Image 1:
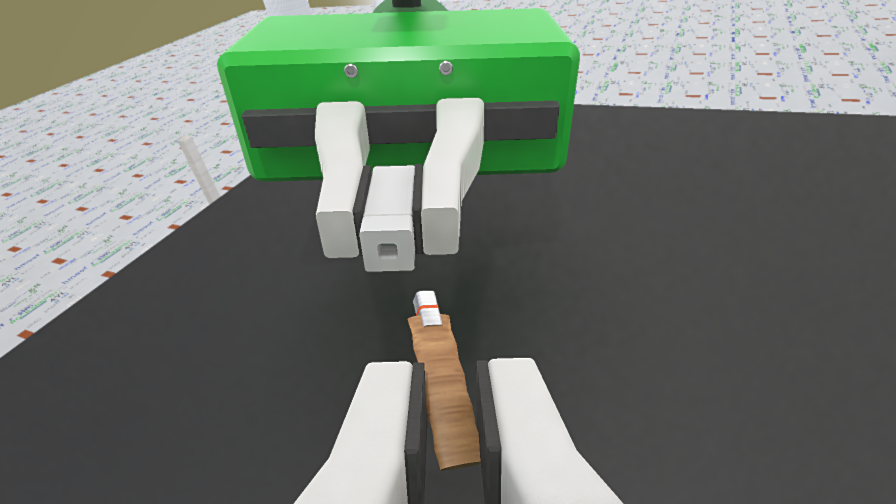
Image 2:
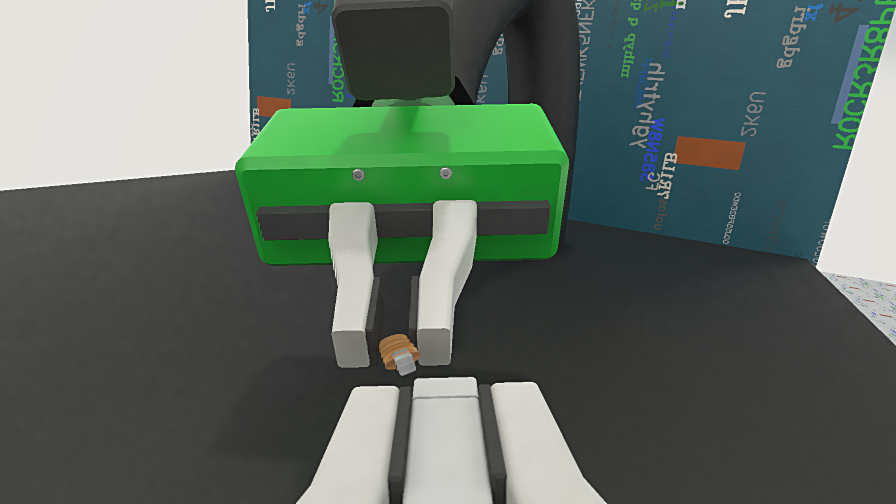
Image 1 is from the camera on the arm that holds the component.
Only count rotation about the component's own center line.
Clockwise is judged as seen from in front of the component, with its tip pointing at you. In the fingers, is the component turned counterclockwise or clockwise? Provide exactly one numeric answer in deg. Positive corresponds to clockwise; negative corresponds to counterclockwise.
-17

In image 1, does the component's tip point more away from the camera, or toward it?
away

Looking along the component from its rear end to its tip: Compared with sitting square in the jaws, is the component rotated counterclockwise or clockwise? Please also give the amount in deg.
clockwise, 17 deg

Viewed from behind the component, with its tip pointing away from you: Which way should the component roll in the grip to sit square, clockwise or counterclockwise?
counterclockwise

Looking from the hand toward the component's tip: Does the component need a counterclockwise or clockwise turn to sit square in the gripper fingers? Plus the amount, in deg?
counterclockwise, 17 deg
